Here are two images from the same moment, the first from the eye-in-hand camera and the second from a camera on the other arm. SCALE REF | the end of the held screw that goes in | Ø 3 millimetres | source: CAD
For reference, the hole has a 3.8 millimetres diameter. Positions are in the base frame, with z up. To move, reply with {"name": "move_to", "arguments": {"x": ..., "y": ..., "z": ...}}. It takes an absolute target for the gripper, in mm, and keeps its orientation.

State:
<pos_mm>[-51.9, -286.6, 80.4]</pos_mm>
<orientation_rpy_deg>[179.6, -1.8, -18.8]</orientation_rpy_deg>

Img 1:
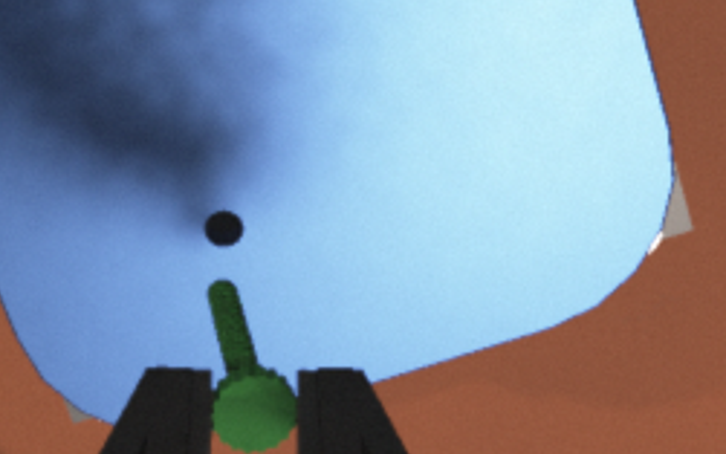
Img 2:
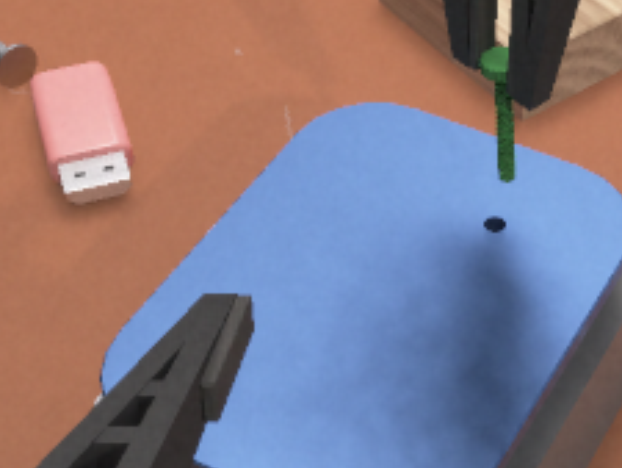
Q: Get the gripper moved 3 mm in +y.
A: {"name": "move_to", "arguments": {"x": -51.9, "y": -283.6, "z": 80.4}}
